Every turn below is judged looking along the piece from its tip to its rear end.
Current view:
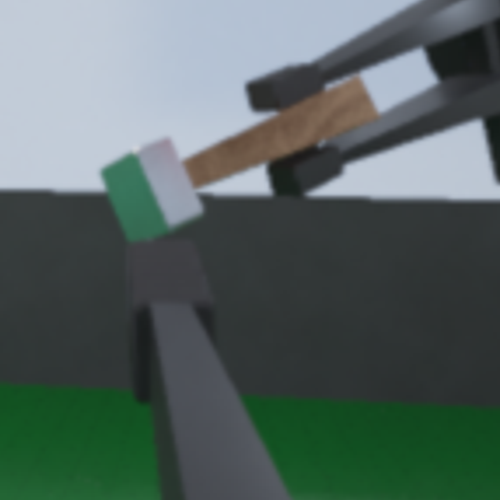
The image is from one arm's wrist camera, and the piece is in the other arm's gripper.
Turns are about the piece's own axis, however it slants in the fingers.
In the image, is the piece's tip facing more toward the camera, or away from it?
Toward
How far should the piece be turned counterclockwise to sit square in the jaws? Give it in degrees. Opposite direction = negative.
-17
